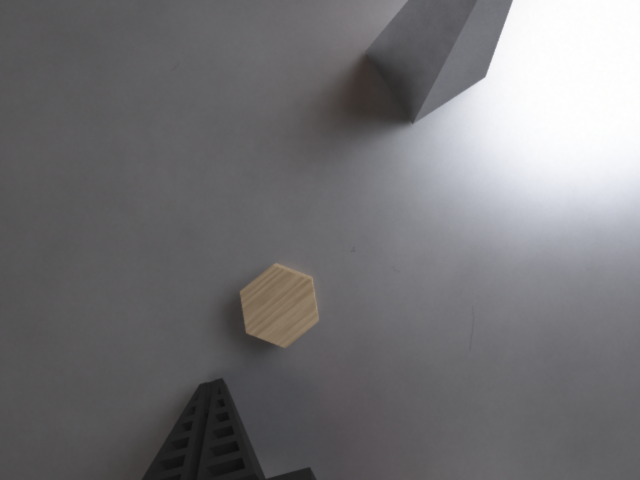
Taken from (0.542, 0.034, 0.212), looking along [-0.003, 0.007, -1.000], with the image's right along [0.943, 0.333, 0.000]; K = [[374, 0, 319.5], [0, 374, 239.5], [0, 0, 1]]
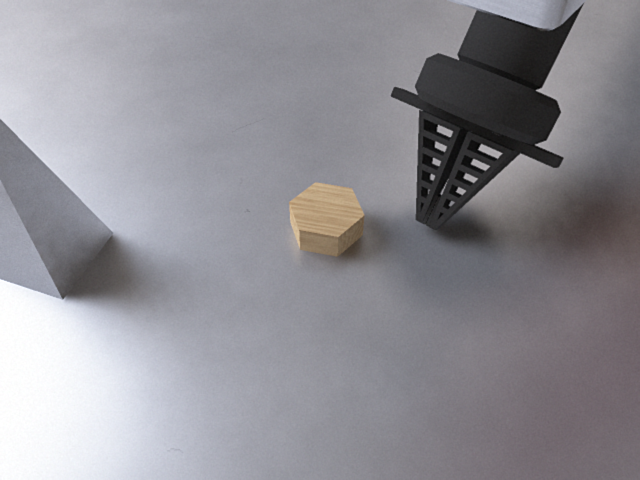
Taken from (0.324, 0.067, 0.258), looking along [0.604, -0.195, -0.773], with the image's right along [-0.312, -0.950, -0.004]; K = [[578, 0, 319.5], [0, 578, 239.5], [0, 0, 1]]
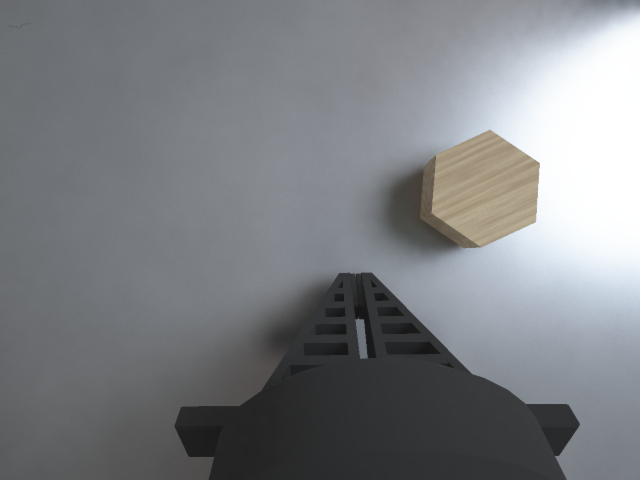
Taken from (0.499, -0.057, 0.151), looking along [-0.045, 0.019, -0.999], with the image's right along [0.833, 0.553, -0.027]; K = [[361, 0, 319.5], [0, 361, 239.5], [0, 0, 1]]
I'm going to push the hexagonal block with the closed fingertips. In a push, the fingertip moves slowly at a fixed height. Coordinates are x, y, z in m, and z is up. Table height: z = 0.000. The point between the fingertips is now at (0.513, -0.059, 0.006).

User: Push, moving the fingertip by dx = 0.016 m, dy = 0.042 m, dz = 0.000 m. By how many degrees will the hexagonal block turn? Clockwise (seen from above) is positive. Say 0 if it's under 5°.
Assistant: 0
